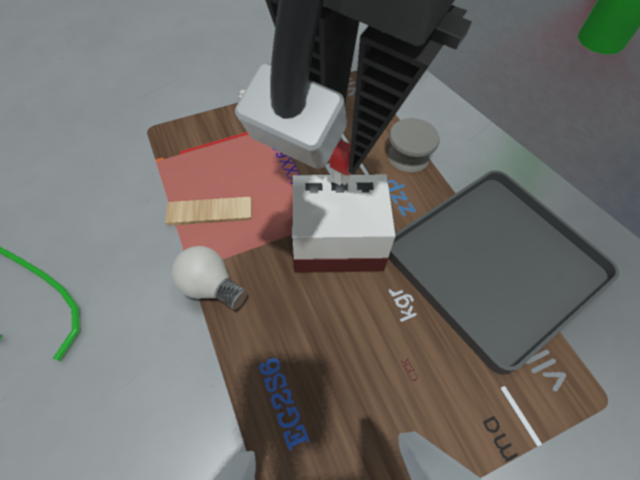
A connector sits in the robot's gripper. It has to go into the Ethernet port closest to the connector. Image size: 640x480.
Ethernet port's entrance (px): [339, 186]
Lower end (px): [340, 178]
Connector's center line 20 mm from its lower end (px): [342, 161]
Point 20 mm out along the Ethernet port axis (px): [341, 168]
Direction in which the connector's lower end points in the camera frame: [-0.03, 0.42, 0.91]
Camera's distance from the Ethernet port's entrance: 31.0 cm
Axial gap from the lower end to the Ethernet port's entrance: 1.0 cm
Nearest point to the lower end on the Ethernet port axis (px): [340, 177]
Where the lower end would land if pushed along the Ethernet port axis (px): [339, 187]
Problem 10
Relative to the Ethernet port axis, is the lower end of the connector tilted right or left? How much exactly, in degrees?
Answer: 1 degree left
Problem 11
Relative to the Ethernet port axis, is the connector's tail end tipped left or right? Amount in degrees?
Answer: 1 degree right
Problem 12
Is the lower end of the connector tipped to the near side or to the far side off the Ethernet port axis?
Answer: Far side
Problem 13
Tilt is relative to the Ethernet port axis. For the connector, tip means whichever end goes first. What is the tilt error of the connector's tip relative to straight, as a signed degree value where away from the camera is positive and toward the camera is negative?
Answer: +6°
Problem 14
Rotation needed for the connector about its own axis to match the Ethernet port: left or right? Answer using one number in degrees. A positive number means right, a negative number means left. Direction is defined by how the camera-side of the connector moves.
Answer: +33
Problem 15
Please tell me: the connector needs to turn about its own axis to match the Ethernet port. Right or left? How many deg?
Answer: 33 degrees right
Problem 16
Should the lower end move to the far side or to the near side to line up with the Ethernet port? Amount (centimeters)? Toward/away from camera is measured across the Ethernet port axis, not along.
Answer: 0.1 cm to the far side
